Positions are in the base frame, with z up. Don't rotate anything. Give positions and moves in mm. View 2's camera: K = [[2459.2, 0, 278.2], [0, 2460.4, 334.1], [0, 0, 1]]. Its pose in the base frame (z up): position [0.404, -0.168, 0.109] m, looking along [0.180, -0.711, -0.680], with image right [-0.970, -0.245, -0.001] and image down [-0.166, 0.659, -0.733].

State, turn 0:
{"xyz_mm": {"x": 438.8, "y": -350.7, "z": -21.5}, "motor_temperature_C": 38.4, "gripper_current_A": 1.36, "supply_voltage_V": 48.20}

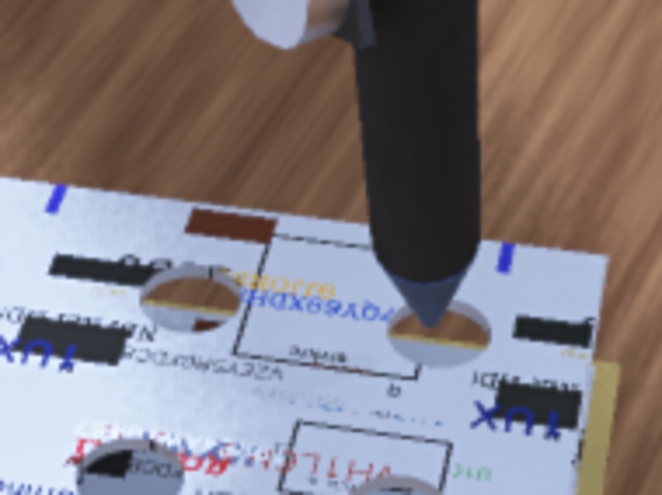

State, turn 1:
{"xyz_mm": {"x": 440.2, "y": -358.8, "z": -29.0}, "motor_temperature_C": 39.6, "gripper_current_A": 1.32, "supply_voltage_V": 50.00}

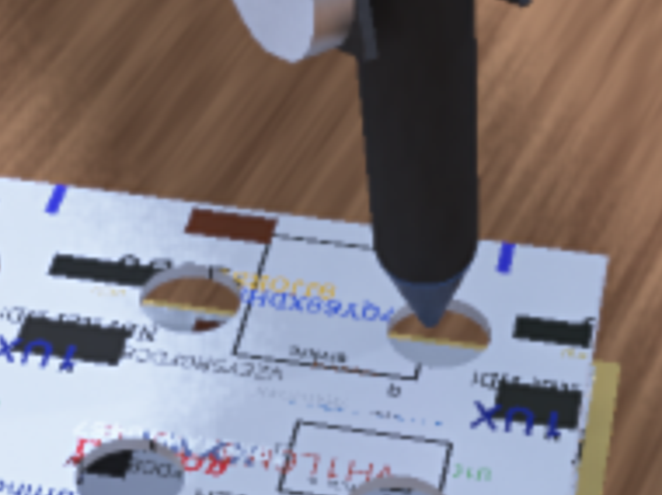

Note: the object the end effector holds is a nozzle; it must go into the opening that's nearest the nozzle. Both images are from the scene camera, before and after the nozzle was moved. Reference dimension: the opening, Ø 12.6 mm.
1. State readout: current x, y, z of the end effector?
{"x": 440.2, "y": -358.8, "z": -29.0}

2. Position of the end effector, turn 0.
{"x": 438.8, "y": -350.7, "z": -21.5}
